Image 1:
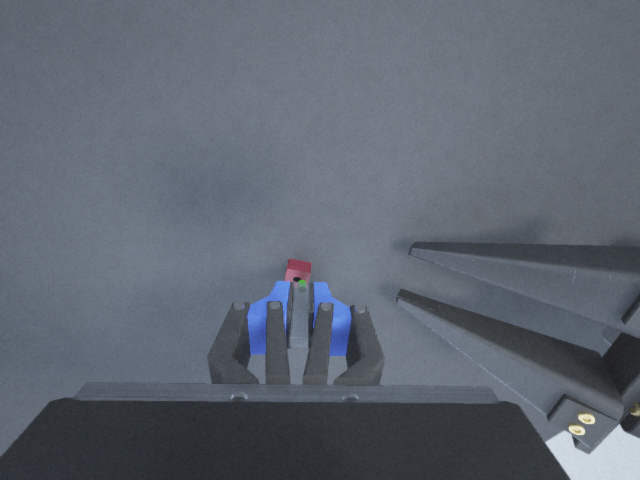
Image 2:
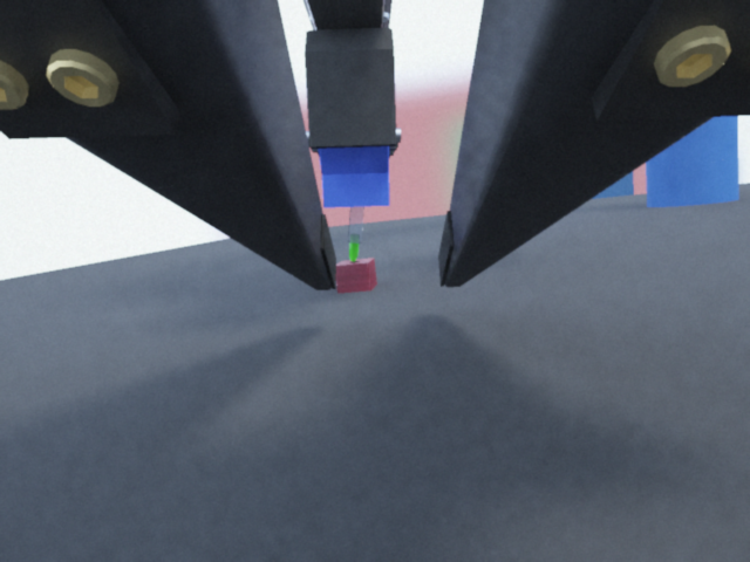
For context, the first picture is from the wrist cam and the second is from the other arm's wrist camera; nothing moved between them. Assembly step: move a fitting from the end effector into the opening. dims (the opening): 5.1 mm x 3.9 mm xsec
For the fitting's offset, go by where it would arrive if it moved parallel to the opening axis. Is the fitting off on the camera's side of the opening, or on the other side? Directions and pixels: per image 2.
the camera's side
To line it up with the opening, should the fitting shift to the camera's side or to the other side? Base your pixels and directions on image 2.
the other side
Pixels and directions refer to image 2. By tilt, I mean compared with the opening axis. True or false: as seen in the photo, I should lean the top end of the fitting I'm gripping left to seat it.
True
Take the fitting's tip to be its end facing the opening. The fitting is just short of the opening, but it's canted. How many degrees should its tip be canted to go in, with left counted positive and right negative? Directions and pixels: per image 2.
-12°
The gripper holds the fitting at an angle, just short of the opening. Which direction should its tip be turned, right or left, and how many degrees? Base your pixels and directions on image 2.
Right, 12 degrees
